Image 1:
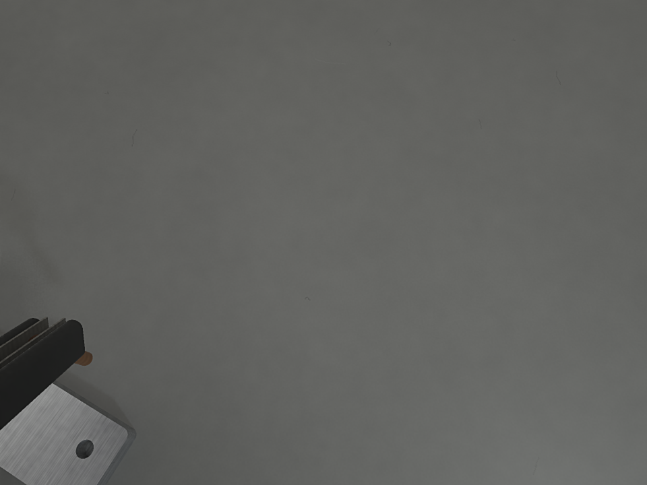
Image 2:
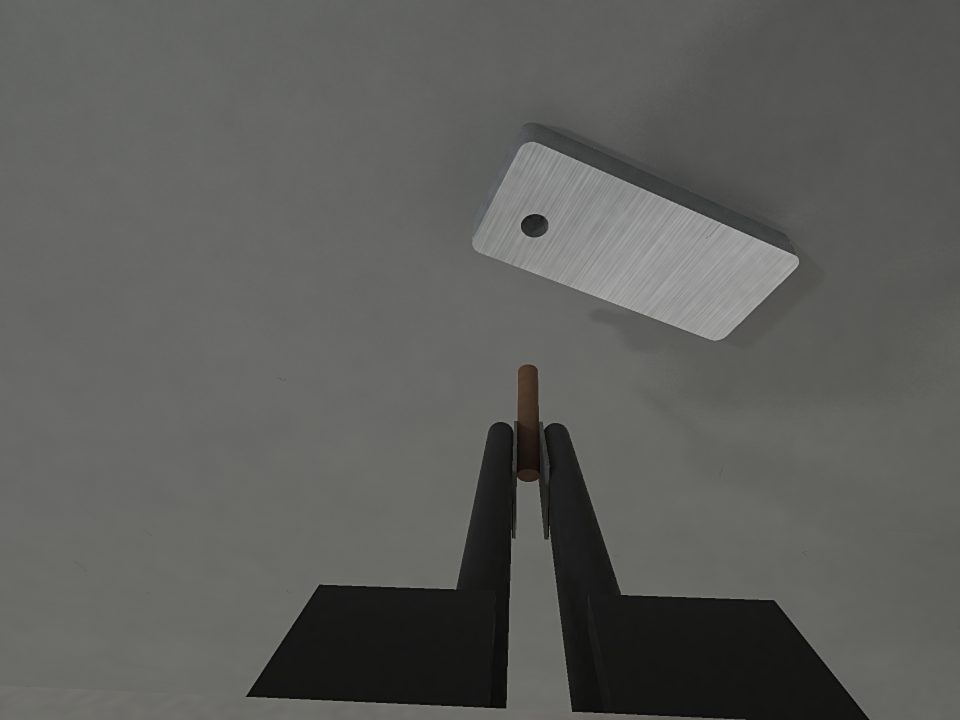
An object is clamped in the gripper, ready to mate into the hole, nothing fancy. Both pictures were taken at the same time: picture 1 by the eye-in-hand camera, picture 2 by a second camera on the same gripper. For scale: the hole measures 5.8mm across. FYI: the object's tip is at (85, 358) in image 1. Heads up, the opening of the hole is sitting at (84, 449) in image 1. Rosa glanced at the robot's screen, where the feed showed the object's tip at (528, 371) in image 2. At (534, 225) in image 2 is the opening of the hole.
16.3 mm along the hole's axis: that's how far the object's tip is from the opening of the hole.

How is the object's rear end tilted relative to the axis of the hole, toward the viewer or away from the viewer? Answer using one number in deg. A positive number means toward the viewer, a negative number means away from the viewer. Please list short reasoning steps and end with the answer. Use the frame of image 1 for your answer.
Leading end at (85, 358)
10 mm back along its center line: (69, 353)
If it were straight, that would be at (69, 353)
The difference has a component of 0.0 px toward the viewer
At about 3.21 px/mm, that's 0.0 / 3.21 = 0.0 mm
Its rear end leans asin(0.0 / 10) = 0° that way
=> 0

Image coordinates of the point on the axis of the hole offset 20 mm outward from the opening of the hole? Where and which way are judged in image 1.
(51, 451)

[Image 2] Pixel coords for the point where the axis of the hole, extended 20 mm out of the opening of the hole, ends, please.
(535, 287)

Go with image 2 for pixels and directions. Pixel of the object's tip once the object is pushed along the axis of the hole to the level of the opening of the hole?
(527, 321)

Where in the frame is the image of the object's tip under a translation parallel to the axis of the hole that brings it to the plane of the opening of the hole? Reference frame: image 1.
(107, 366)

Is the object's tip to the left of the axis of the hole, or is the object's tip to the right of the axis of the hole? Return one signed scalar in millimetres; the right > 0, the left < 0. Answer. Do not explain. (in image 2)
-1.8
